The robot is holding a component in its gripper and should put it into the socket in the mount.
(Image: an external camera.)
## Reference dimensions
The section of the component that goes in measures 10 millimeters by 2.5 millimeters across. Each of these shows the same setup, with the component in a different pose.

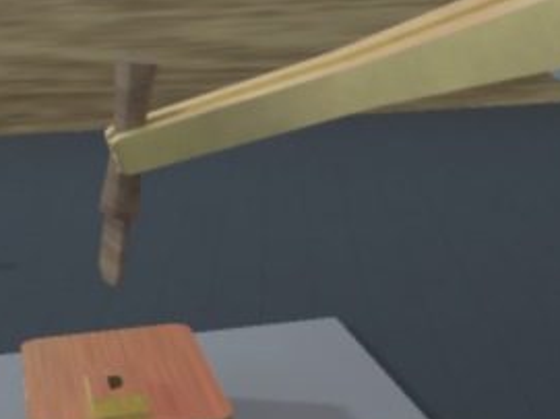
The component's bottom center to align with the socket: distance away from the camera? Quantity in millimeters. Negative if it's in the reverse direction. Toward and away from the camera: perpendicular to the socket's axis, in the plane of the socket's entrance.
1.8

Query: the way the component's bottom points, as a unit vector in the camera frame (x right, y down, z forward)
[-0.12, 0.98, 0.17]

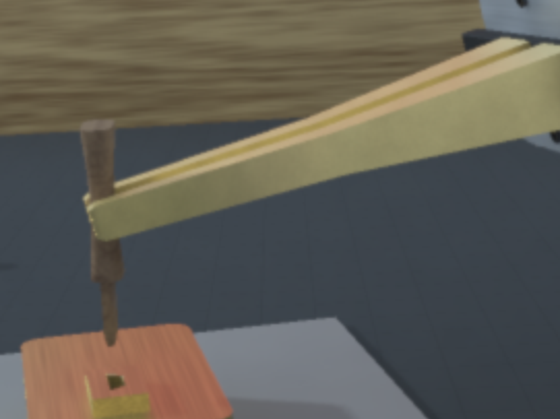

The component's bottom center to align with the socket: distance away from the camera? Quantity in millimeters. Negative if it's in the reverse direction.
-5.0

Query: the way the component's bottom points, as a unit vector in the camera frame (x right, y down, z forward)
[0.06, 0.98, 0.18]

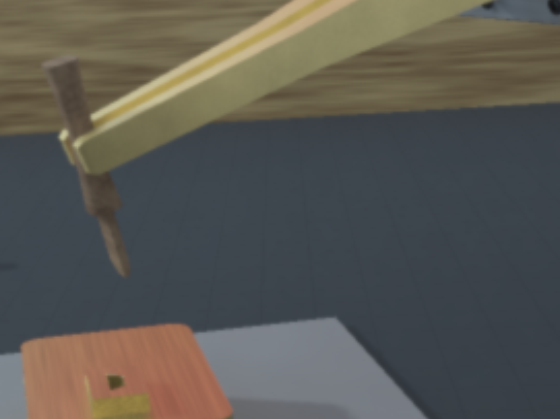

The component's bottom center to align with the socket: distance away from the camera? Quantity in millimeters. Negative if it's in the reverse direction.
-2.8

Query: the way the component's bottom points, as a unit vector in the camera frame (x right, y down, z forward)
[0.27, 0.94, 0.19]

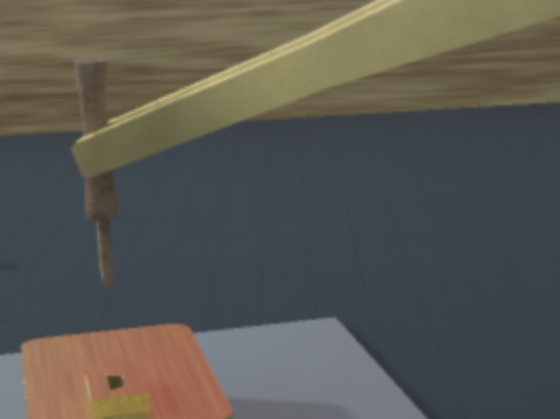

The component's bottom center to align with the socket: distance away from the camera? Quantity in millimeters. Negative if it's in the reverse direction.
-0.3

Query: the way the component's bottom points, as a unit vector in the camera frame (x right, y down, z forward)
[0.07, 0.99, 0.11]

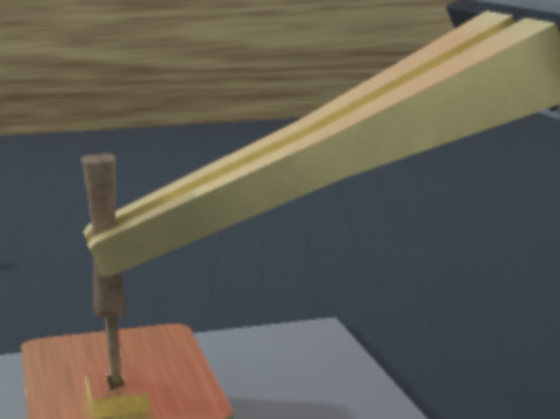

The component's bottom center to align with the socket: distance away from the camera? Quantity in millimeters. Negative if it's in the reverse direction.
0.0

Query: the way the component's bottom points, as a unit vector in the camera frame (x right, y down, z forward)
[0.07, 0.99, 0.11]

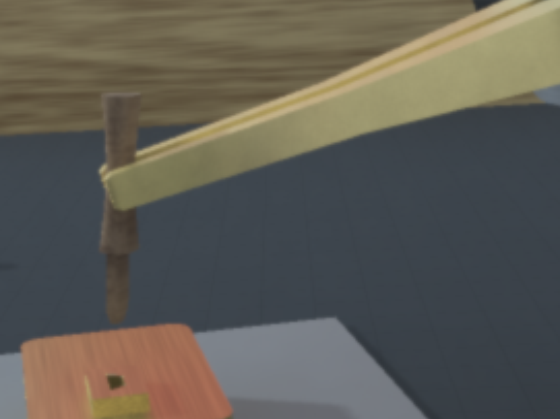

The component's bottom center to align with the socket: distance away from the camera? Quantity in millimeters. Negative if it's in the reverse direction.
1.6

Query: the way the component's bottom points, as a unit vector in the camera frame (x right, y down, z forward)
[-0.02, 1.00, 0.05]

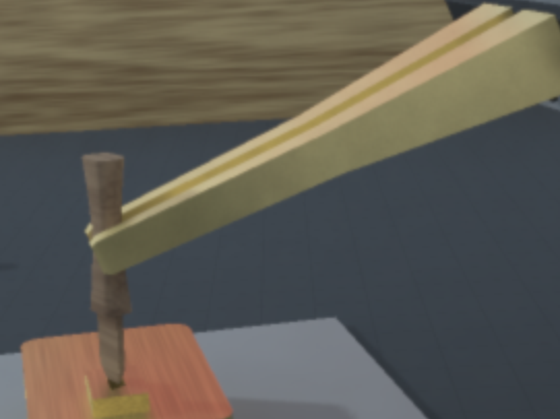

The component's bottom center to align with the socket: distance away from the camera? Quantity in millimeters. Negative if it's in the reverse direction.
0.0

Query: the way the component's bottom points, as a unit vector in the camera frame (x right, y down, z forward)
[0.05, 0.99, 0.11]

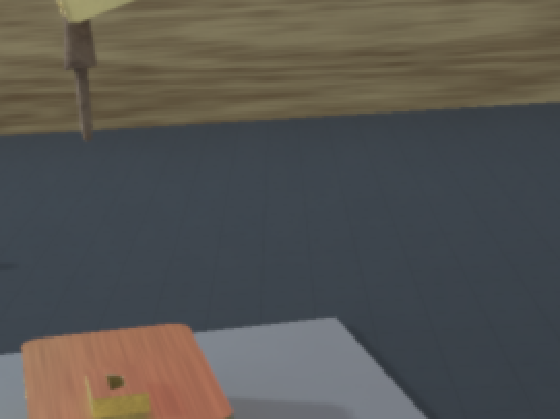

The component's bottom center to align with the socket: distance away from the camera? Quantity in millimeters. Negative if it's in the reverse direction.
-1.6

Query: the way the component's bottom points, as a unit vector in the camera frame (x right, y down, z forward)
[0.09, 1.00, -0.01]
